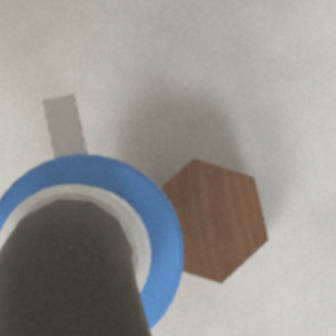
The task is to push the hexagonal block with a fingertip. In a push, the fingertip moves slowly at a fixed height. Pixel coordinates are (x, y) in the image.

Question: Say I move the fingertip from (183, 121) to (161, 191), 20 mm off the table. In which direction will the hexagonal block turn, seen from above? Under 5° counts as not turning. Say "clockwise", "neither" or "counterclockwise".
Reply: counterclockwise

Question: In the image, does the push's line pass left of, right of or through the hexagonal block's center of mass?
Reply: Left of it

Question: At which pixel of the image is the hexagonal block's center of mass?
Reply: (206, 220)
